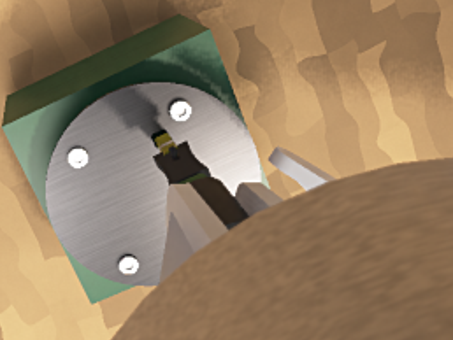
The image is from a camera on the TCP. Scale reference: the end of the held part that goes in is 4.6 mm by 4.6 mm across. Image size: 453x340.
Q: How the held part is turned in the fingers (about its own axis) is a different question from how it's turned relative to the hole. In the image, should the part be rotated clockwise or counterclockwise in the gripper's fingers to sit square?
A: clockwise
